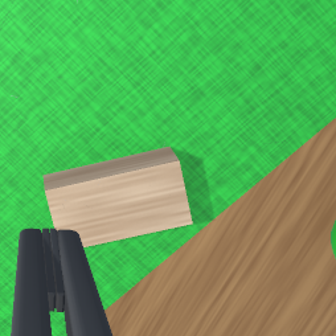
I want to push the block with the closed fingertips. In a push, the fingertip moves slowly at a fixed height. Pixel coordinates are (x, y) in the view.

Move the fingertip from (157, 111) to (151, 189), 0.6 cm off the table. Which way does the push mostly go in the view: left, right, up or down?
down

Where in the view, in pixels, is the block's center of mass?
(115, 198)

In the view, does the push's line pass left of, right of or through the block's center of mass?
Right of it

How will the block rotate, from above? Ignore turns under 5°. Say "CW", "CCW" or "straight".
CW
